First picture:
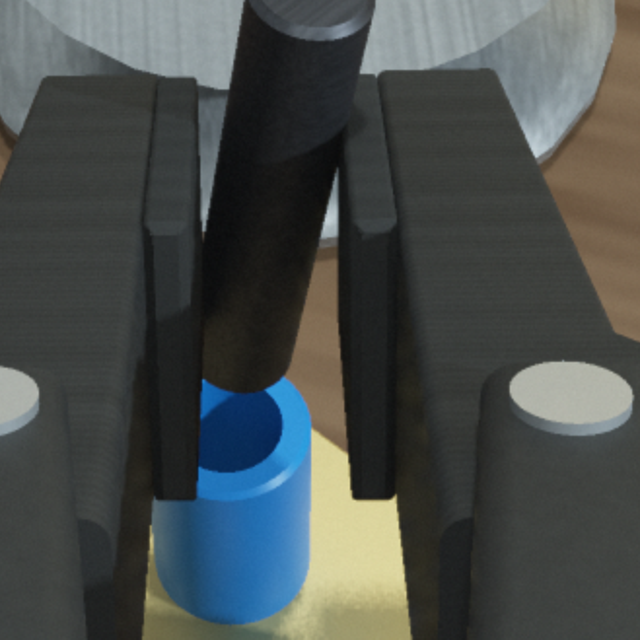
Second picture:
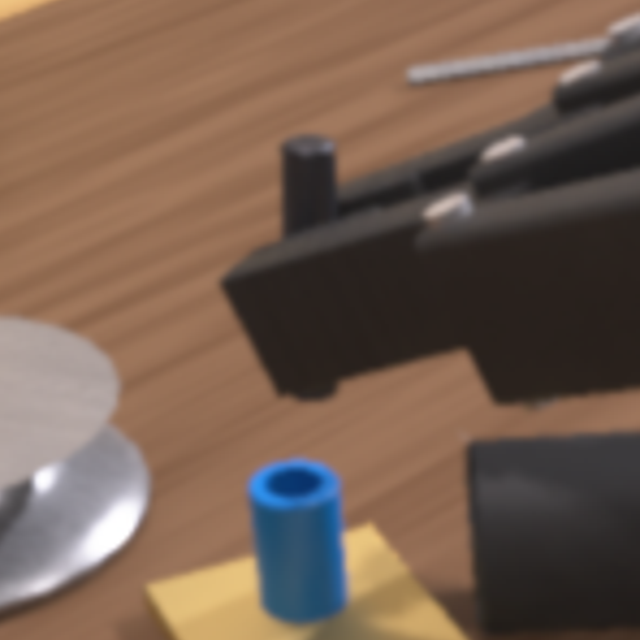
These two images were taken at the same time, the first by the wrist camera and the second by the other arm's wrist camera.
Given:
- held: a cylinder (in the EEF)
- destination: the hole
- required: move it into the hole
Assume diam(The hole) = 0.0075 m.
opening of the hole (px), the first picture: [226, 424]
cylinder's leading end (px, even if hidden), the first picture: [238, 353]
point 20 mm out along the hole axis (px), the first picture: [217, 236]
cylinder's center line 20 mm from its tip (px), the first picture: [281, 139]
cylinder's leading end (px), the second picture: [311, 394]
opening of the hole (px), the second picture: [293, 482]
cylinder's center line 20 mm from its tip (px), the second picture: [309, 236]
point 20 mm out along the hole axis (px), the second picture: [279, 338]
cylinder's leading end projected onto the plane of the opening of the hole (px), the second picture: [319, 483]
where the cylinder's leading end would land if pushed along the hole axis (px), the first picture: [242, 464]
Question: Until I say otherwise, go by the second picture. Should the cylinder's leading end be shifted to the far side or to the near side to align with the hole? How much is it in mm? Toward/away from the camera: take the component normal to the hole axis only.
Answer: 0.6 mm to the far side
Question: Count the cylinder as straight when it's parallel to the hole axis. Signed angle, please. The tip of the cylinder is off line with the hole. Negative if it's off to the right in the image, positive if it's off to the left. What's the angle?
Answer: 4.1°
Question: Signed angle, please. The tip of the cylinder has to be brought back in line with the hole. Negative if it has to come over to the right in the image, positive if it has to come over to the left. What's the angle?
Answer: -4.1°
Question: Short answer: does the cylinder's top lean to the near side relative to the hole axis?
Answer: no
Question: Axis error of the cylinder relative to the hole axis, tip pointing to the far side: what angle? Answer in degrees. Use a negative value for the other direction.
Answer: -6.8
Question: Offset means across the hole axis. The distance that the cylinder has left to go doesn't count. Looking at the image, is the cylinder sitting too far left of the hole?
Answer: No
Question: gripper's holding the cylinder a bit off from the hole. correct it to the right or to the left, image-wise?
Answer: to the left
